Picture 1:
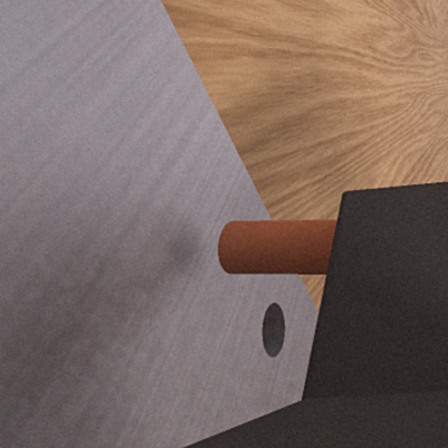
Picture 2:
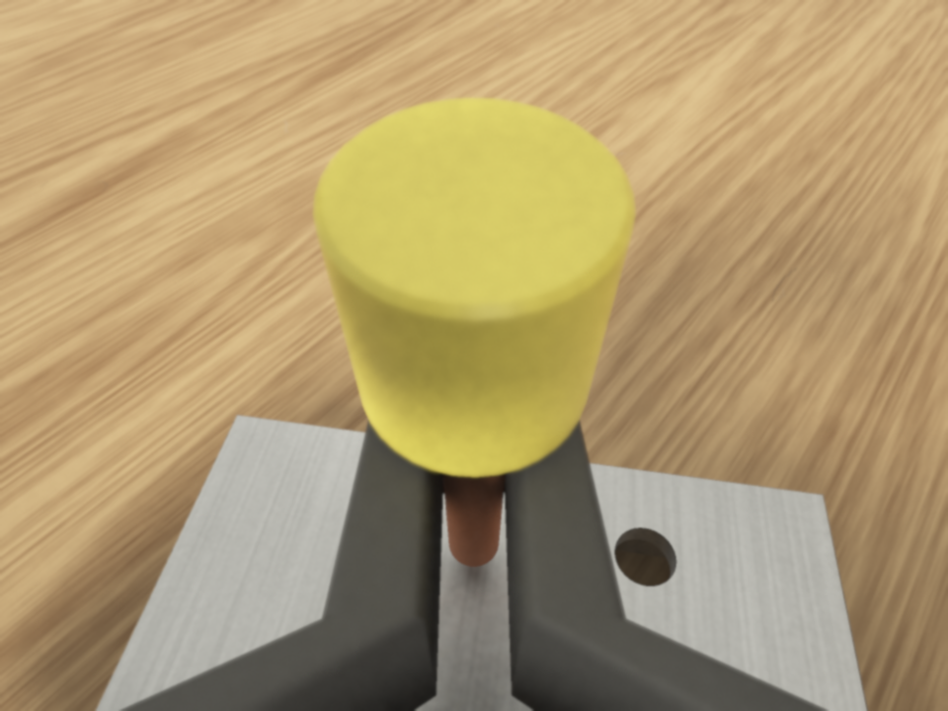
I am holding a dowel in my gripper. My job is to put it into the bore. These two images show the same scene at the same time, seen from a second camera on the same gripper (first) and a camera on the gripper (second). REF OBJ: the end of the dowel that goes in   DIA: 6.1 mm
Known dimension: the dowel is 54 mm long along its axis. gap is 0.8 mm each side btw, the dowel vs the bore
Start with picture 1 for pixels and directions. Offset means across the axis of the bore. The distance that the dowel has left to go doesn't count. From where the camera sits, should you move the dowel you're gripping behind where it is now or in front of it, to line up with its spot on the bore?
Behind
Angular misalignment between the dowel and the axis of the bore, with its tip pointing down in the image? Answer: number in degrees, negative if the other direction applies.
-4
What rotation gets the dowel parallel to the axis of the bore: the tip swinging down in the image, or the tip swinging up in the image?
down
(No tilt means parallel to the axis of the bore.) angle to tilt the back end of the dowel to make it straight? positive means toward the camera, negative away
-2°
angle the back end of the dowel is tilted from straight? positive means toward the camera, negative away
+2°
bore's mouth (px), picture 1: (274, 329)
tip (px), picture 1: (233, 247)
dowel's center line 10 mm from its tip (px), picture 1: (314, 246)
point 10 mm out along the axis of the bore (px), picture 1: (340, 325)
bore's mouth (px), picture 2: (645, 556)
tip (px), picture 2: (473, 541)
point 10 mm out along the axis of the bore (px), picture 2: (662, 519)
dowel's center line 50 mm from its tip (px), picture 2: (474, 247)
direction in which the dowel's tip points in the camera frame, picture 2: [0.00, 0.58, 0.82]
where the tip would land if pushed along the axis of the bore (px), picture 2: (473, 554)
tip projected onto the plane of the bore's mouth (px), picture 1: (203, 249)
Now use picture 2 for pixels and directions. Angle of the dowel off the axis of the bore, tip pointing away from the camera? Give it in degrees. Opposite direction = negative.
5
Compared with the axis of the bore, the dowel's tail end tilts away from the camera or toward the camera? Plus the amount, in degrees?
toward, 5 deg
